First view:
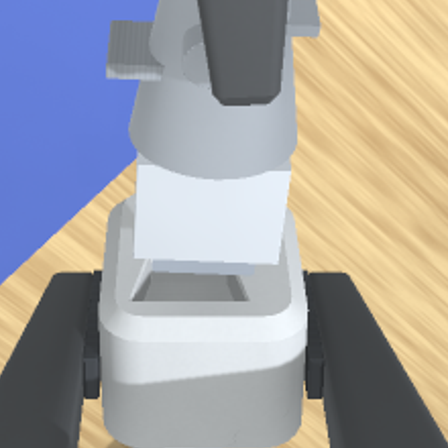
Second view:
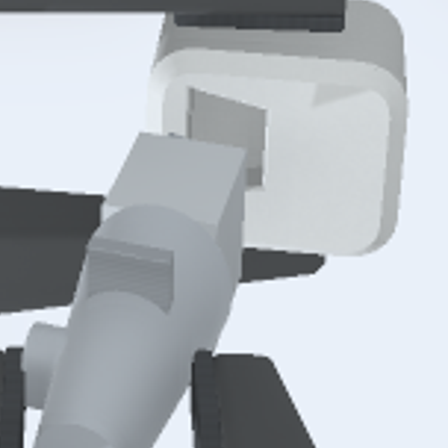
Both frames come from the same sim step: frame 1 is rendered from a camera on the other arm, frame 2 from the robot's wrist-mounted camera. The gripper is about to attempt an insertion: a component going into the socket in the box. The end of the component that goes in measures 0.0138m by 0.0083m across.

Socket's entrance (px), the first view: (188, 275)
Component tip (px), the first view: (202, 251)
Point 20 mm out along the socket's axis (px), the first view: (189, 156)
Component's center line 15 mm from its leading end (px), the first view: (209, 170)
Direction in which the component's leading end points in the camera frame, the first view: [-0.05, 0.84, 0.54]
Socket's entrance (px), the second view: (226, 146)
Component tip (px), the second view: (200, 181)
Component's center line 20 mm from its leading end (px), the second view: (161, 274)
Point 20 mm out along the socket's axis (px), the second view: (213, 229)
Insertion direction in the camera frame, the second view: [0.16, -0.36, 0.92]
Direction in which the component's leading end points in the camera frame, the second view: [0.30, -0.40, 0.87]
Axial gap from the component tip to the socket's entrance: 6.3 mm
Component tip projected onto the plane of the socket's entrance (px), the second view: (204, 156)
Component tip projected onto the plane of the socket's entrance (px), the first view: (202, 288)
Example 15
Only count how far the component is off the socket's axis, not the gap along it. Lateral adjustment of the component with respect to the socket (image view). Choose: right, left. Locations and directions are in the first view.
Left
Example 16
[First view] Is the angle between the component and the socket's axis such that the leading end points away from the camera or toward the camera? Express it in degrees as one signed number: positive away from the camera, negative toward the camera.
8
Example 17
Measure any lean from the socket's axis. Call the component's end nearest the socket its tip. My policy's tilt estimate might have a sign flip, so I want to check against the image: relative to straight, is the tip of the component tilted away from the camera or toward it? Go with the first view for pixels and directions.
The tip is tilted away from the camera.
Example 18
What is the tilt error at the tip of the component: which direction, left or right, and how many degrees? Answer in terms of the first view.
Left, 3°
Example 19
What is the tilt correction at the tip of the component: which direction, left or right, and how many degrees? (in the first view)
Right, 3°
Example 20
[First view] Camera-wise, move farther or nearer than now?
Farther
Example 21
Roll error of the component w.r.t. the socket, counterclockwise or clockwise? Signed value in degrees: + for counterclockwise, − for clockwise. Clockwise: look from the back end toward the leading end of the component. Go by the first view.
0
